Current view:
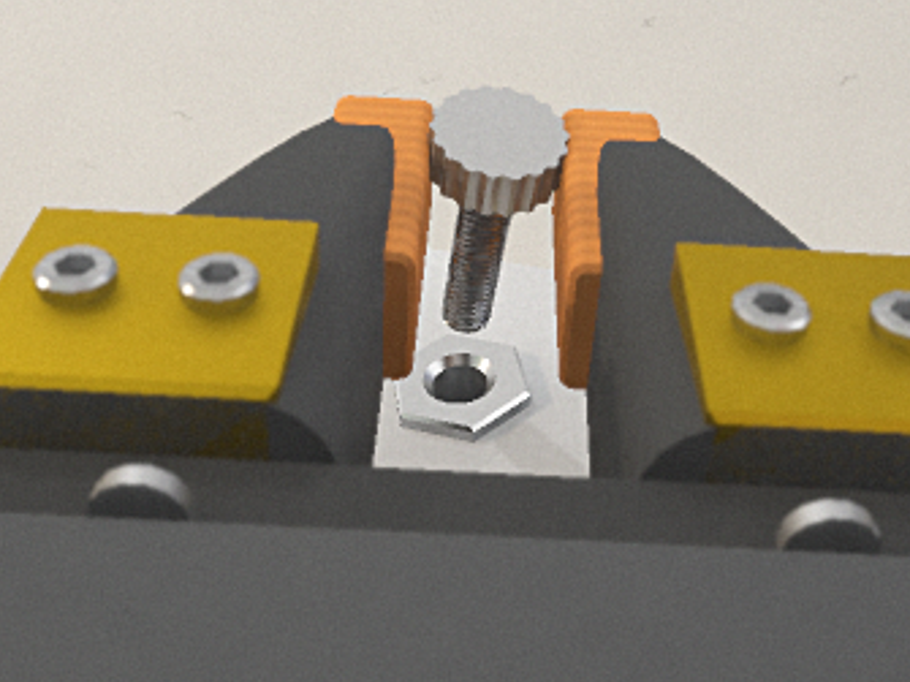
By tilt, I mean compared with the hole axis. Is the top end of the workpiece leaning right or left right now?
Right
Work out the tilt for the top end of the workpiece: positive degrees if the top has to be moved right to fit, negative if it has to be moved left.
-10.2°
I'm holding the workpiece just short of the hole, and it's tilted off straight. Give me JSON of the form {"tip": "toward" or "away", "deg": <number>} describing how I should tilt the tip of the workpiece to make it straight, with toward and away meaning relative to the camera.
{"tip": "toward", "deg": 10.1}
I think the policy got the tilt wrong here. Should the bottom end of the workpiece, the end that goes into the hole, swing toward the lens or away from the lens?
toward
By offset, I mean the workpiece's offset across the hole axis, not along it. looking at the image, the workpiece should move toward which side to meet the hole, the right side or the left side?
the left side
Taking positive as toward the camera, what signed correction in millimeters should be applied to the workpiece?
-1 mm
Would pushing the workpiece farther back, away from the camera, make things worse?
No
